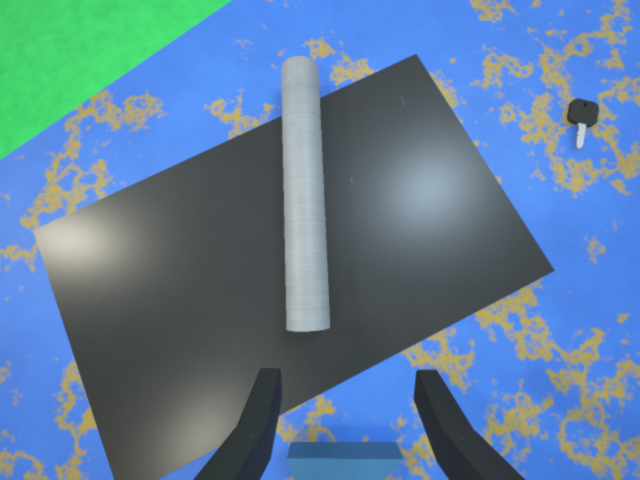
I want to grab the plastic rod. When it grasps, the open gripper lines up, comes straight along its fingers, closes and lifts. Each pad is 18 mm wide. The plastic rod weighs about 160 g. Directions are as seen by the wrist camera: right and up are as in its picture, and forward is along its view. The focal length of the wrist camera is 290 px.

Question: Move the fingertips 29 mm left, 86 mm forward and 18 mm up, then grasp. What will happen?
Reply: It's held firmly, and lifts cleanly.

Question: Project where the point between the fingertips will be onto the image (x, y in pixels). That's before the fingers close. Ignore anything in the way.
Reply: (297, 304)

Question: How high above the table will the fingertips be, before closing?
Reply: 14 mm

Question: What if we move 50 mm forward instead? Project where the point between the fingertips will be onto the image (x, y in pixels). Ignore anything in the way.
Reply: (340, 345)

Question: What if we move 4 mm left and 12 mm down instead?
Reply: (339, 411)

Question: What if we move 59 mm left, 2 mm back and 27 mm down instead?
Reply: (218, 446)
